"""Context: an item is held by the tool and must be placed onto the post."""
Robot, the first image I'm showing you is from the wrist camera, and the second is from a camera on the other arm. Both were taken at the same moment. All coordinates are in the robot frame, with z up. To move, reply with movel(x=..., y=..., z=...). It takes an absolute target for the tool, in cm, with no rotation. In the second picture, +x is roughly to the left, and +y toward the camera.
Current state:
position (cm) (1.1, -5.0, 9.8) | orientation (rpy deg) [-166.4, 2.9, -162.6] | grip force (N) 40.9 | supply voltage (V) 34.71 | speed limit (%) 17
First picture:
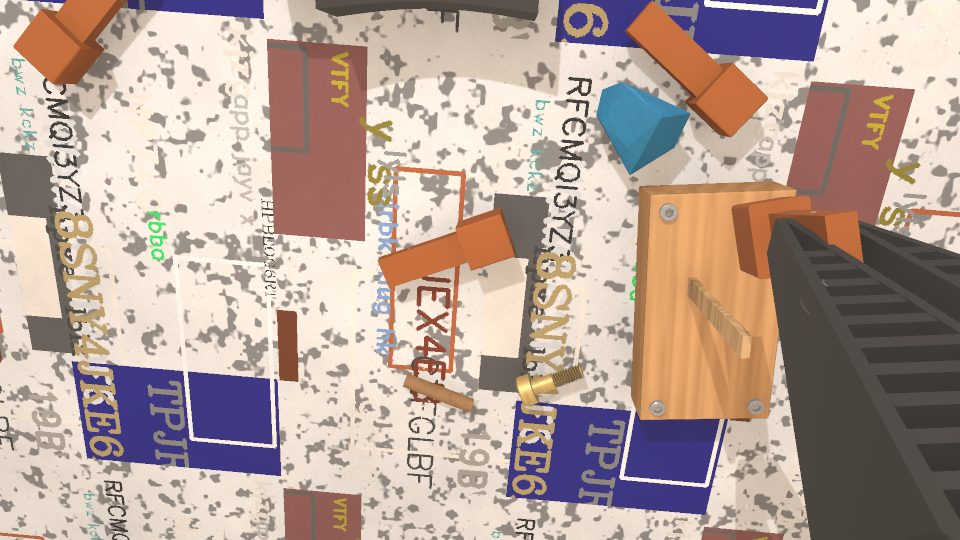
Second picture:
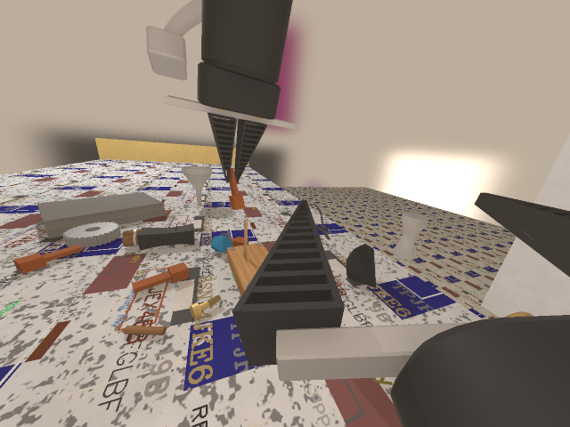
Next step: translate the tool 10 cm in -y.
movel(x=1.1, y=-15.0, z=9.8)
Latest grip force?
40.9 N
